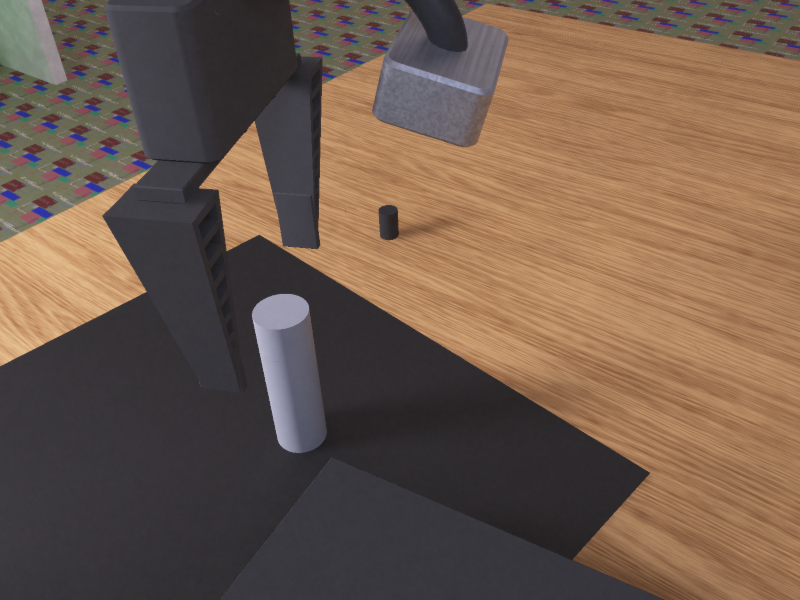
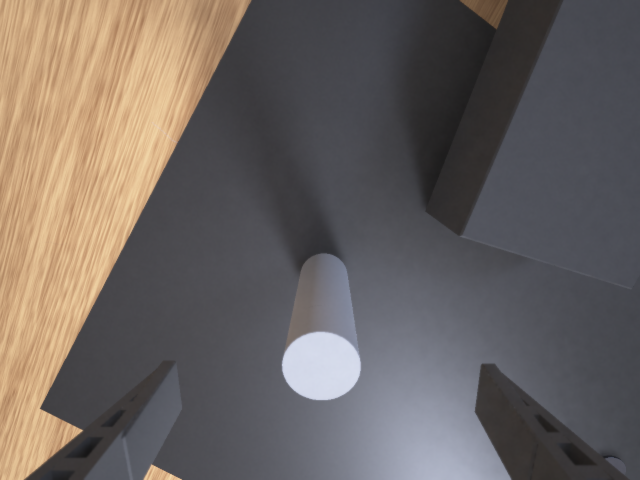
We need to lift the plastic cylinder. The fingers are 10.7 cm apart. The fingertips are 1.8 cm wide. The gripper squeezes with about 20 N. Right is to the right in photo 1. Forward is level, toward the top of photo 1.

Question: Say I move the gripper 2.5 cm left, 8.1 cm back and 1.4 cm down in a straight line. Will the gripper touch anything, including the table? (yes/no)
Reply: yes
